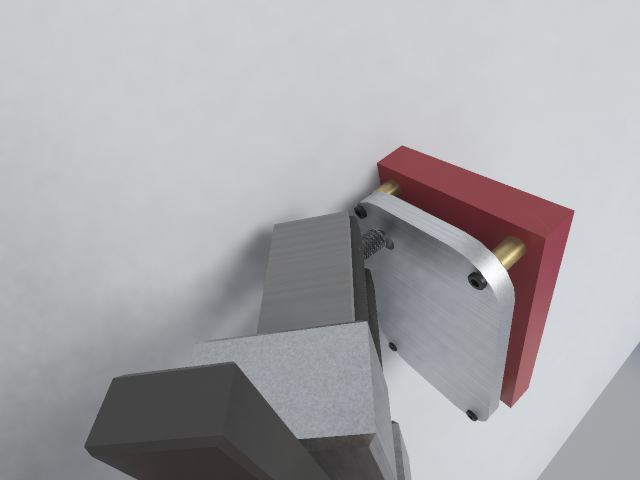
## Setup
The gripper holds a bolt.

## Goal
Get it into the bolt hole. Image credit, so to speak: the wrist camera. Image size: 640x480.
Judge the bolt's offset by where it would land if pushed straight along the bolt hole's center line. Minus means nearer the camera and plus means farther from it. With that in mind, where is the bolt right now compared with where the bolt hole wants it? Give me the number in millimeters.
-2.2 mm
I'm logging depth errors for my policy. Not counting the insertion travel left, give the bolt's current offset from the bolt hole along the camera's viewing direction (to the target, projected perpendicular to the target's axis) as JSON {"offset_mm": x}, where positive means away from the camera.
{"offset_mm": -2.2}
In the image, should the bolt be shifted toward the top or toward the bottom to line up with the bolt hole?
Toward the bottom
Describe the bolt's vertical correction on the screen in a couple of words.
Move it down
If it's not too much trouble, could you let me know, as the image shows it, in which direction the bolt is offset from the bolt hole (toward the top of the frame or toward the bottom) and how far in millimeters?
Toward the top of the frame, 1.7 mm
